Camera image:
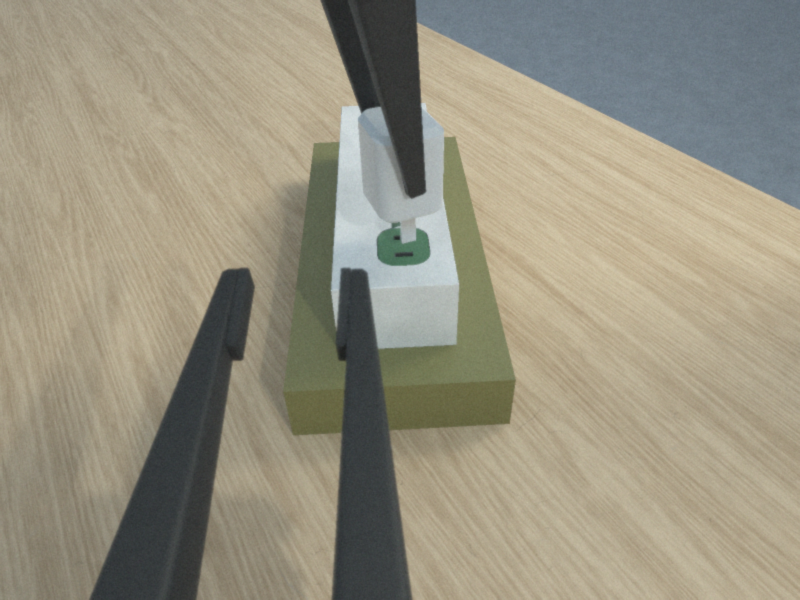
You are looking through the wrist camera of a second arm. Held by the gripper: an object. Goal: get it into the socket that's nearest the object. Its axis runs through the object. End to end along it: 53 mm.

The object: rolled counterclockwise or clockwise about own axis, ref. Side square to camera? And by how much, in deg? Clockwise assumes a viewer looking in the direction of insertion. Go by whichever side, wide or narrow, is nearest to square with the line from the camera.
counterclockwise, 20°

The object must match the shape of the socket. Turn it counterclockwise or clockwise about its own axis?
clockwise

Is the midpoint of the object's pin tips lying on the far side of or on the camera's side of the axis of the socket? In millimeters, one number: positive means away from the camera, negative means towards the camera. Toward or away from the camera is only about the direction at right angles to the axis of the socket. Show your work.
Tip at (403, 233), socket at (403, 245)
Gap along the axis ≈ 7.4 mm
Pushed straight in, it lands at (403, 247)
Its miss has a component of 1.9 px towards the camera
Scale that way ≈ 1.34 px/mm
Offset = 1.9 / 1.34 = 1.4 mm
Final answer: -1.4

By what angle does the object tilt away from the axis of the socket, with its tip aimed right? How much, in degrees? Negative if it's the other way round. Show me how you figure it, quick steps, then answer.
Tip at (403, 233)
20 mm back along its center line: (401, 193)
If it were straight, that would be at (401, 193)
The difference has a component of 0.0 px left
At about 2.43 px/mm, that's 0.0 / 2.43 = 0.0 mm
Its top leans asin(0.0 / 20) = 0° that way
Final answer: 0

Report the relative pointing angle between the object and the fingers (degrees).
10°

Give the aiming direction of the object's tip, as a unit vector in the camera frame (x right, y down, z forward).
[0.03, 0.76, 0.65]

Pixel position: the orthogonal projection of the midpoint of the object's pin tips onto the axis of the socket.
(402, 231)

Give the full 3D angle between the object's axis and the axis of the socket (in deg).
0°
